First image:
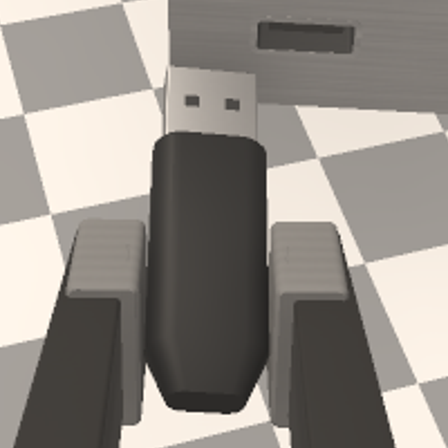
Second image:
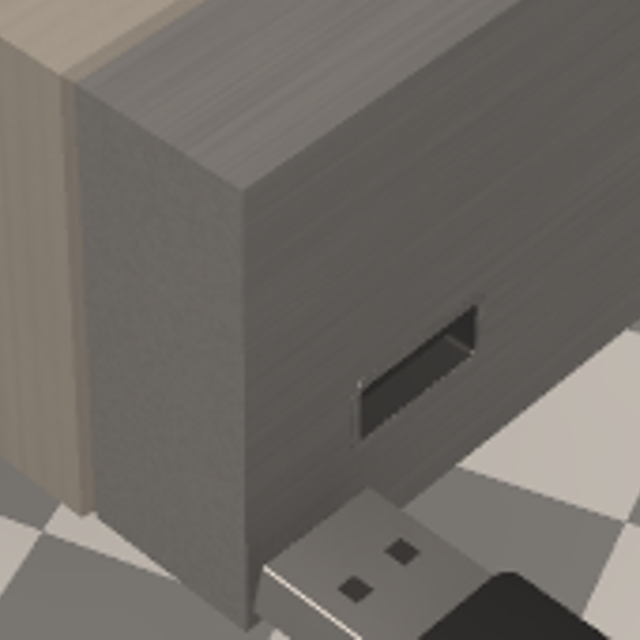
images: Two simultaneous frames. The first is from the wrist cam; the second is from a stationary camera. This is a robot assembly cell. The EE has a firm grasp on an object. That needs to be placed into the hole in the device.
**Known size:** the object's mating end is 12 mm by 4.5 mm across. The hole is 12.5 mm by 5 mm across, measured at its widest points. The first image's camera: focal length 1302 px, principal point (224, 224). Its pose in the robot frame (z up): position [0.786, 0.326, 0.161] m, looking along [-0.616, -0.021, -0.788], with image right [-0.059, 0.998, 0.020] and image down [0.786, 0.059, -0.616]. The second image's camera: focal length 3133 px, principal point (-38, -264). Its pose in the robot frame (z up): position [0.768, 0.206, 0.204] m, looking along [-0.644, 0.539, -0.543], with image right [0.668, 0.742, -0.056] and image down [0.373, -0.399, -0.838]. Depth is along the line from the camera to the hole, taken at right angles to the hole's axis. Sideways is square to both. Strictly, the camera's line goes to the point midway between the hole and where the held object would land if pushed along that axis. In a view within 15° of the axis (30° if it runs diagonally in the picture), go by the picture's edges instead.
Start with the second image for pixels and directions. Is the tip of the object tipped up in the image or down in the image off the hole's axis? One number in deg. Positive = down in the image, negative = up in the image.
0
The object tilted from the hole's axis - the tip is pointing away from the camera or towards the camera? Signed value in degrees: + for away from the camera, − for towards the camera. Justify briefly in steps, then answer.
Tip at (309, 546)
10 mm back along its center line: (423, 630)
If it were straight, that would be at (418, 626)
The difference has a component of 6.7 px away from the camera
At about 6.4 px/mm, that's 6.7 / 6.4 = 1.0 mm
Its tail end leans asin(1.0 / 10) = 6° that way, so its tip points towards the camera
So: -6
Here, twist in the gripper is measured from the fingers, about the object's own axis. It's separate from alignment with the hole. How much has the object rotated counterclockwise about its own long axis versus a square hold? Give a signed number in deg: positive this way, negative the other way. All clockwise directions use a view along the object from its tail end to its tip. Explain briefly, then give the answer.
Across its tip, its midline runs from (255, 589) to (362, 506)
Square in the fingers, that would run from (254, 596) to (363, 498)
So it's rolled about 7° clockwise
So: -7
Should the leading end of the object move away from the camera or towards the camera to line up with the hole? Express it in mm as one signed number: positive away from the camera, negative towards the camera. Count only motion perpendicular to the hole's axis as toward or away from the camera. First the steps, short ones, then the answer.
The second image: tip at (309, 546), hole at (418, 371)
The first image: tip at (210, 79), hole at (305, 37)
Let g be the gap along the axis, d the offset away from the second image's camera, and s the offset downward in the second image
s ≈ 14.4 mm
In the second image it looks 0.1 mm out along the axis: 0.89 g + 0.46 d - 0.02 s = 0.1
In the first image it looks -12.6 mm across the axis (right is positive): 0.55 d - 0.84 s = -12.6
Solving: g = 0.9 mm, d = -0.9 mm
So: +0.9
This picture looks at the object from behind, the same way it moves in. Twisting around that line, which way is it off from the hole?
Clockwise.
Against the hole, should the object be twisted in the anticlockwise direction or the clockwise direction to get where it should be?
anticlockwise
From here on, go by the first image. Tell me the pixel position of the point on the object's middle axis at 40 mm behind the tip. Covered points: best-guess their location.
(206, 346)
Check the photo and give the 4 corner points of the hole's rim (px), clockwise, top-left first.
(258, 20), (355, 26), (352, 54), (256, 48)
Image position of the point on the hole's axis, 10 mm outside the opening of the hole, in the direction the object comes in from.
(303, 93)
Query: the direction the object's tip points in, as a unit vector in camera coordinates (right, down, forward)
[0.00, -0.84, 0.54]
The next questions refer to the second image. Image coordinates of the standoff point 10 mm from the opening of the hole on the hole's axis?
(529, 444)
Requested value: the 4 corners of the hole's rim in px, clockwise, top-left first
(359, 390), (477, 301), (474, 352), (358, 442)
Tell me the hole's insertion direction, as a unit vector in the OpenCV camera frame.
[-0.67, -0.37, 0.64]
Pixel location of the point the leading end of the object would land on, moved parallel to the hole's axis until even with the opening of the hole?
(300, 540)
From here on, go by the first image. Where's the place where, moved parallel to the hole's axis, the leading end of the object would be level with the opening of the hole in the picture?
(210, 74)
